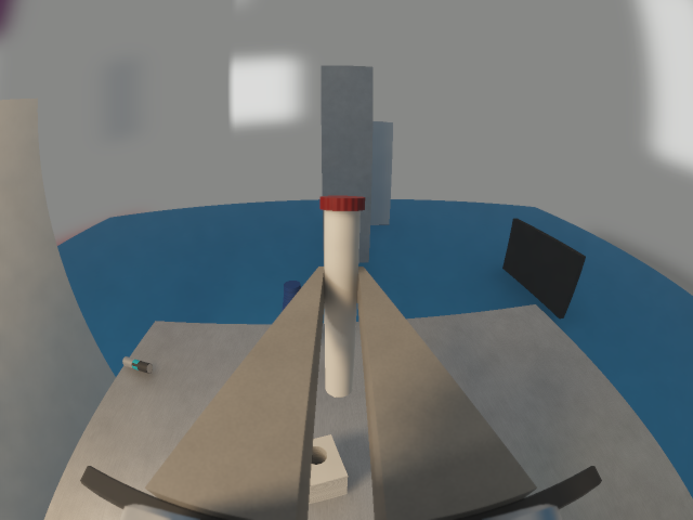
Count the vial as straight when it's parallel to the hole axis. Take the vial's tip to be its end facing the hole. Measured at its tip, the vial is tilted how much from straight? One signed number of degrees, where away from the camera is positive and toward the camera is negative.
-8°

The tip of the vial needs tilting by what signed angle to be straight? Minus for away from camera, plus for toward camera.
-8°

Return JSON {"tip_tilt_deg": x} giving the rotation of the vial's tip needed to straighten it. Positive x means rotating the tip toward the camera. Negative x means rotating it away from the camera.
{"tip_tilt_deg": -8}

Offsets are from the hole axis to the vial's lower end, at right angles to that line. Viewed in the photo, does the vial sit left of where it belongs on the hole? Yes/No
No

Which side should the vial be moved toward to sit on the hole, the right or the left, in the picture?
left

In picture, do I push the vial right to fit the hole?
No

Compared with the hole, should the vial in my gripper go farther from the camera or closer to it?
It should go closer to the camera.

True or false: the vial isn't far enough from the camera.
False

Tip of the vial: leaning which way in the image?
Left

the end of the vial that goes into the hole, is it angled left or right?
left
